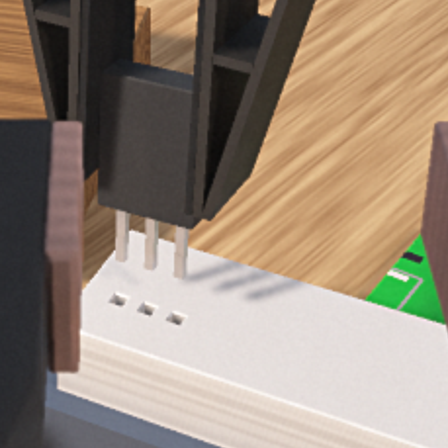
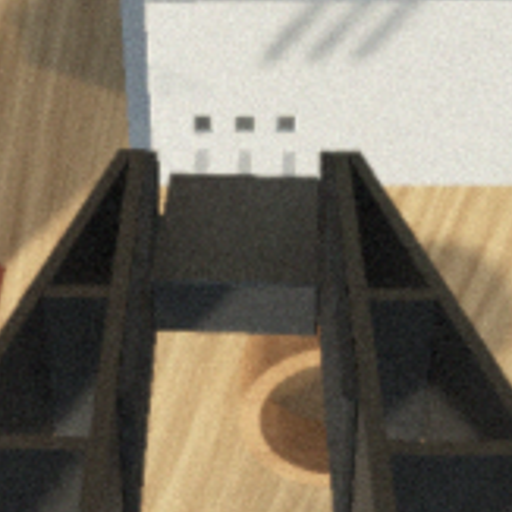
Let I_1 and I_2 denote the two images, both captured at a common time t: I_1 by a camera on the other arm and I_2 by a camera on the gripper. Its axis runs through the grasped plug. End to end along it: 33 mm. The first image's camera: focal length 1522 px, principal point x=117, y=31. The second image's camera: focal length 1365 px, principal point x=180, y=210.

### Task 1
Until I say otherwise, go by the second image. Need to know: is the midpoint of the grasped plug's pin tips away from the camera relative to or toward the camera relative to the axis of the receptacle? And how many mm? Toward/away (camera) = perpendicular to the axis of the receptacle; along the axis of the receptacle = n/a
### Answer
Toward, 0.8 mm

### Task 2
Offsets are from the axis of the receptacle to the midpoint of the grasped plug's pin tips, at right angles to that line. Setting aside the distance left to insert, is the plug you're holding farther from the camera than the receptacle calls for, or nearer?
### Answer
Nearer

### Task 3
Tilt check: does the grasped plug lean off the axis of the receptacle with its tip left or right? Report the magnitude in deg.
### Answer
Right, 2 degrees

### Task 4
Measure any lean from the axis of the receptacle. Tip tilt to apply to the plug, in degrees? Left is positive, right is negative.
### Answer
+2°

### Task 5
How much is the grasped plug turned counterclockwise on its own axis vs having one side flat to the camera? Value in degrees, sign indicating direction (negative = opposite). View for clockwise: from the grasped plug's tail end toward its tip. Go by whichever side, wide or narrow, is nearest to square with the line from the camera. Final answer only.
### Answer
3

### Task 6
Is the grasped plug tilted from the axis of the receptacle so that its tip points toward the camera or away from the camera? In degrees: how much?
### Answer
Away, 9 degrees

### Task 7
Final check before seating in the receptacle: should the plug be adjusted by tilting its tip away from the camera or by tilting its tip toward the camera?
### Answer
It should be adjusted by tilting its tip 9° toward the camera.
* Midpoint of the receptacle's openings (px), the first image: x=147, y=308
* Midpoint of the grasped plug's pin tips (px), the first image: x=150, y=267
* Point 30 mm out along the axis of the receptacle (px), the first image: x=147, y=153
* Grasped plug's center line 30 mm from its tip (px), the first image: x=158, y=92
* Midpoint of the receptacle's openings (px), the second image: x=244, y=123
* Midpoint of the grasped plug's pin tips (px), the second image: x=245, y=155
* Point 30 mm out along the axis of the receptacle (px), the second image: x=245, y=285
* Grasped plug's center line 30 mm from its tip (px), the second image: x=235, y=293
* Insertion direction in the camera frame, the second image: [0.04, -0.62, 0.79]
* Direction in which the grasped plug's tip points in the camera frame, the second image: [0.07, -0.49, 0.87]
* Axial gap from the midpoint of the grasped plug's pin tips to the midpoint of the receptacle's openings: 7.7 mm
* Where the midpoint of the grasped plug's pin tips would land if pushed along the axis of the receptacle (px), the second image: x=245, y=118
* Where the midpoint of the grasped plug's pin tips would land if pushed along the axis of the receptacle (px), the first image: x=150, y=305
